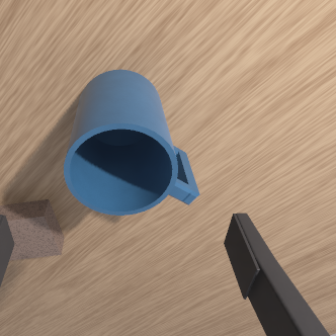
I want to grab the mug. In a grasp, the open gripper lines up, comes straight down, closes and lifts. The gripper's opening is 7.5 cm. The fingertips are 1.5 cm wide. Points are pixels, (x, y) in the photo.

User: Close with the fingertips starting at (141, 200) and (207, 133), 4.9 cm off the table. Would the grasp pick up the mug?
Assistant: Yes
